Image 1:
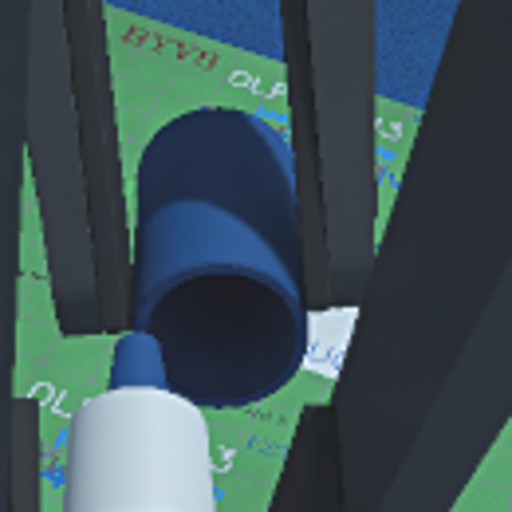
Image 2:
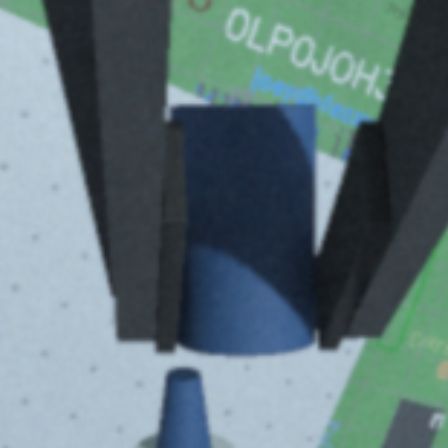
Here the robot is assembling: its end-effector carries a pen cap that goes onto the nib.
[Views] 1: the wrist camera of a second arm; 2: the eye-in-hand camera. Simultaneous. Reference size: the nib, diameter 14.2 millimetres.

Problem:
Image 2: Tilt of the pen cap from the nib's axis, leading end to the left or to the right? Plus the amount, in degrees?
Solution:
right, 1 degree
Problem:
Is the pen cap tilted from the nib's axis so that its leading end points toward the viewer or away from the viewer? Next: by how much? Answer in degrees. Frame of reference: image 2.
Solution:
toward, 11 degrees
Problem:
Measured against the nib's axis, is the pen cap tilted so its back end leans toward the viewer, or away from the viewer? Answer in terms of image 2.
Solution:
away
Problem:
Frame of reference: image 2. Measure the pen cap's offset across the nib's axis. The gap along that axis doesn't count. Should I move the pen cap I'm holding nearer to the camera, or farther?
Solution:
I should move it nearer.
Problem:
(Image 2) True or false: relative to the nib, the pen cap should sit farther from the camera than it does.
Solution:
False
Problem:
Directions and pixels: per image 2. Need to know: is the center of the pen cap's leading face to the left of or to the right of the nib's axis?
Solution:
right
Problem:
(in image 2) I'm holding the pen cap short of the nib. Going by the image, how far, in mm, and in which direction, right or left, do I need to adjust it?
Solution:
8 mm, left
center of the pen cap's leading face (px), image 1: (220, 338)
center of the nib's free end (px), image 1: (137, 348)
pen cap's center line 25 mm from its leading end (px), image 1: (217, 198)
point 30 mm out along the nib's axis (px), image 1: (135, 131)
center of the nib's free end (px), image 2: (183, 373)
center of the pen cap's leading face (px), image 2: (246, 342)
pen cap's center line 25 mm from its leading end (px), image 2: (243, 133)
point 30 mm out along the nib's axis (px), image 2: (182, 125)
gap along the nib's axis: 3 mm
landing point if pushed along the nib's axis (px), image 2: (245, 362)
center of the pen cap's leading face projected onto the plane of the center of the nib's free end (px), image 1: (221, 360)
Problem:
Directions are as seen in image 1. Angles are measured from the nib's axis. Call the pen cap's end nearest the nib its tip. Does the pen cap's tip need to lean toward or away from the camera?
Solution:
It needs to lean away from the camera.
